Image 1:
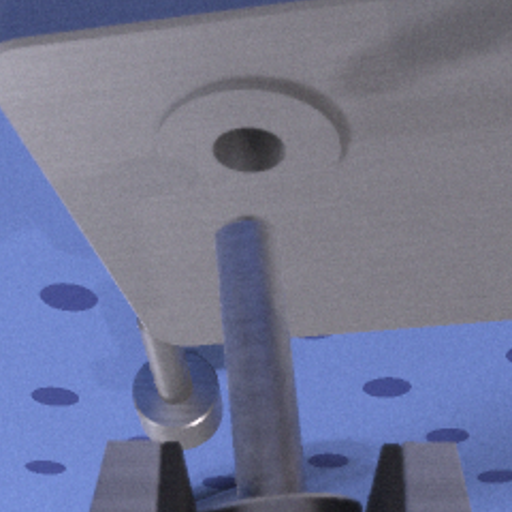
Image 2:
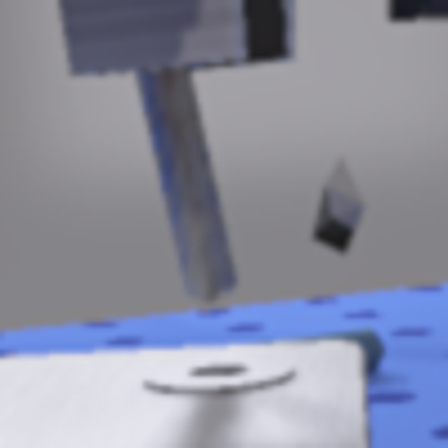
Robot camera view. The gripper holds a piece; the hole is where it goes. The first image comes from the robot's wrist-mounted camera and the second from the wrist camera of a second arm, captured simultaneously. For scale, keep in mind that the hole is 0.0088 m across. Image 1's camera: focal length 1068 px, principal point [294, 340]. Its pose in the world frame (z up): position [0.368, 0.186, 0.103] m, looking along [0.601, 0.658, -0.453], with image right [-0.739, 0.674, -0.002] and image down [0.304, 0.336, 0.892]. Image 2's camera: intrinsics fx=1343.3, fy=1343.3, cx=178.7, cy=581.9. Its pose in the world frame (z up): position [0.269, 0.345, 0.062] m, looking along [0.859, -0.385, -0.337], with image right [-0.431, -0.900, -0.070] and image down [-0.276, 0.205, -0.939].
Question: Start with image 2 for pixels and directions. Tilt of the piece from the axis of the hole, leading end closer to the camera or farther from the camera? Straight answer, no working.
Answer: Farther

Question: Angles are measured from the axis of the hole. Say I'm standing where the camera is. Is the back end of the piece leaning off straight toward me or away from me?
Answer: Toward

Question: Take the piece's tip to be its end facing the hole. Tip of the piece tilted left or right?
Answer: Right

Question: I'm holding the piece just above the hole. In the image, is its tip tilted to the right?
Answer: Yes
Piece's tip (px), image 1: [245, 224]
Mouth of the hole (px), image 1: [249, 150]
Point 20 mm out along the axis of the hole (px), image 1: [245, 296]
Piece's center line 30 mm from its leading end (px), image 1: [271, 480]
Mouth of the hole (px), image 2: [218, 371]
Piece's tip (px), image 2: [214, 297]
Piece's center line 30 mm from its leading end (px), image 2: [164, 79]
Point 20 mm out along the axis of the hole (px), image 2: [209, 229]
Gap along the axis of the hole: 10 mm
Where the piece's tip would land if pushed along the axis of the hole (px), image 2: [218, 370]
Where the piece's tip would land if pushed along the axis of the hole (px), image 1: [247, 150]

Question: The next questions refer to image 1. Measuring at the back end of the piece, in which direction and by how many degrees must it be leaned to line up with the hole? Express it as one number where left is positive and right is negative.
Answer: +7°

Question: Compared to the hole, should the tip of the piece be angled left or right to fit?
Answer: Right.
